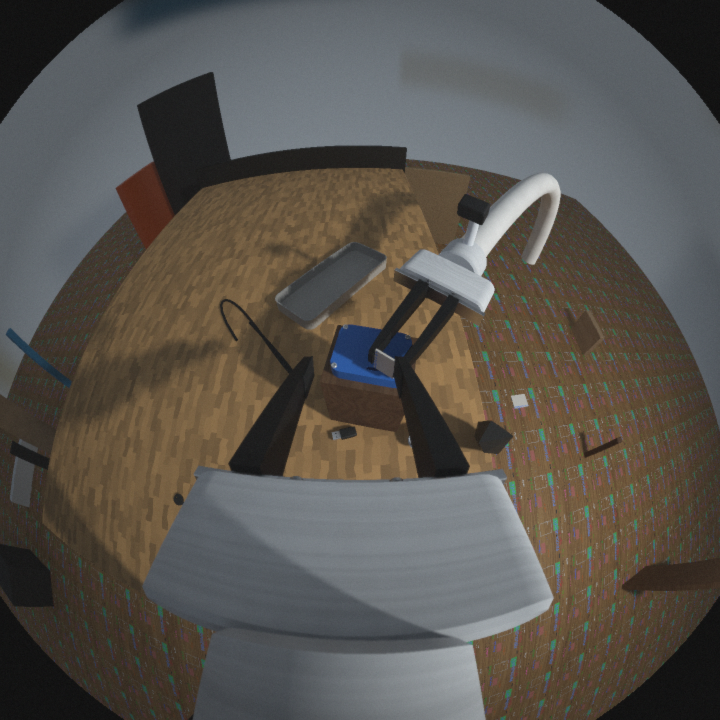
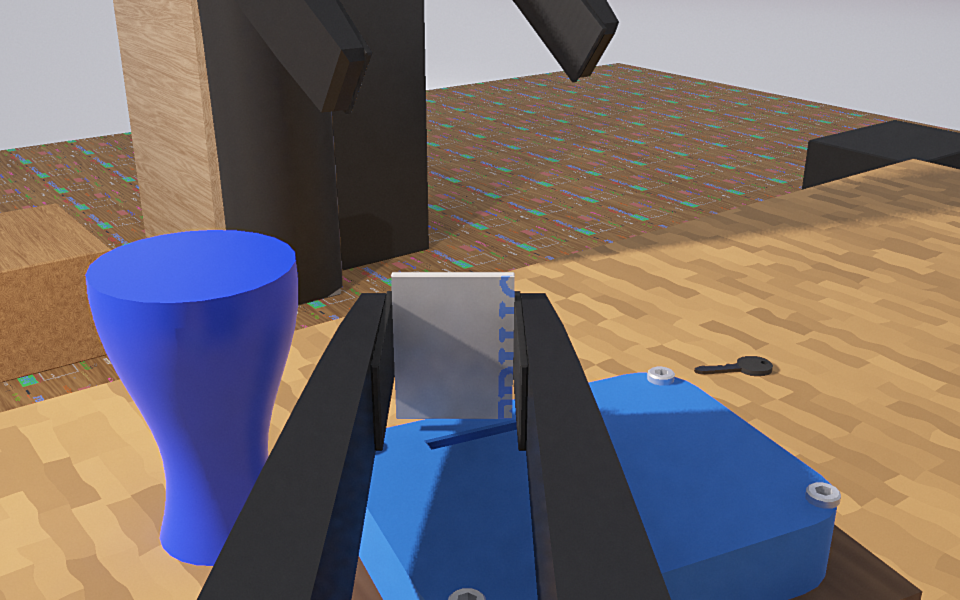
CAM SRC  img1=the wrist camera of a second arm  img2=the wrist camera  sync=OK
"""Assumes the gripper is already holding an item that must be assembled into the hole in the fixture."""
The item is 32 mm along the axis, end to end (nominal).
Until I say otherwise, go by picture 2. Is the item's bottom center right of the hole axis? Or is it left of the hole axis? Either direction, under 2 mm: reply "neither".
left

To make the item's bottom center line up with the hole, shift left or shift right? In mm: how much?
right, 6.4 mm

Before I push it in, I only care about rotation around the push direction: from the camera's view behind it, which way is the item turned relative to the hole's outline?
Clockwise

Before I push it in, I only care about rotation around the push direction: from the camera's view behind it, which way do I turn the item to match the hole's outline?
Counterclockwise
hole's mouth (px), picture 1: (378, 369)
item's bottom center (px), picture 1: (383, 372)
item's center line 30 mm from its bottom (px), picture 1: (386, 356)
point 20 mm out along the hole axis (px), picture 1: (380, 359)
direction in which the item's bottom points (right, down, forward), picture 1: [-0.01, 0.52, 0.85]
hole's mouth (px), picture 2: (485, 431)
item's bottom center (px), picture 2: (454, 416)
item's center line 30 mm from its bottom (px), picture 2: (453, 283)
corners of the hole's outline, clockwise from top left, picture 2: (426, 441), (534, 415), (541, 422), (432, 448)
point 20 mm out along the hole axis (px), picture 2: (485, 345)
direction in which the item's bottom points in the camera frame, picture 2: [0.00, 0.92, 0.40]
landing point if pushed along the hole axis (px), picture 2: (454, 429)
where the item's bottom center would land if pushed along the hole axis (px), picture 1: (383, 373)

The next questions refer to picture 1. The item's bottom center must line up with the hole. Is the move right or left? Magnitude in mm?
left, 5.4 mm
